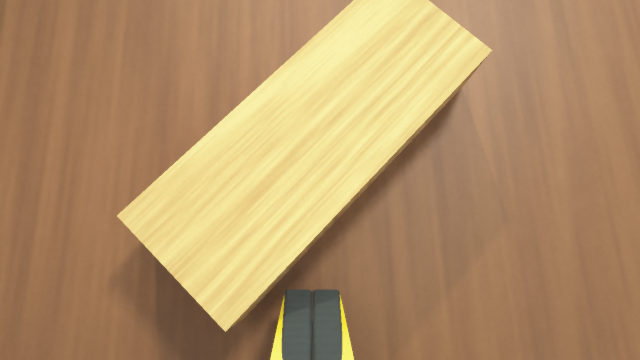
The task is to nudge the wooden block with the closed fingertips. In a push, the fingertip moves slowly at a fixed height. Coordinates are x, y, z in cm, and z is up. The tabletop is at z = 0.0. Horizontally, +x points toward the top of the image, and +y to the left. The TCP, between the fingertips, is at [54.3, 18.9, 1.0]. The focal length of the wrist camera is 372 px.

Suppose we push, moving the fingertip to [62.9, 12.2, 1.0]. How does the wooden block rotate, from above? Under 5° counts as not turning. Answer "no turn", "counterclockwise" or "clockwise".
no turn

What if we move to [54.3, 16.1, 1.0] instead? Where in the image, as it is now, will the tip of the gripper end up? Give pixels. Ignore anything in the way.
[399, 300]

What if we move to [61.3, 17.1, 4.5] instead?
[379, 41]
